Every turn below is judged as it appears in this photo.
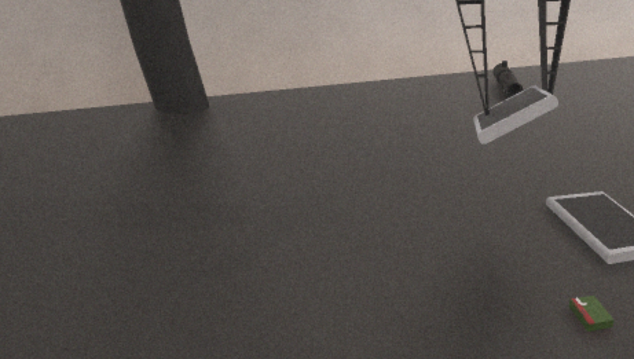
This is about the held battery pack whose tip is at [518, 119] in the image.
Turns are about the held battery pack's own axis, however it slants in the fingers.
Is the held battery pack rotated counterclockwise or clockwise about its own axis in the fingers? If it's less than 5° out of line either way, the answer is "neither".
counterclockwise
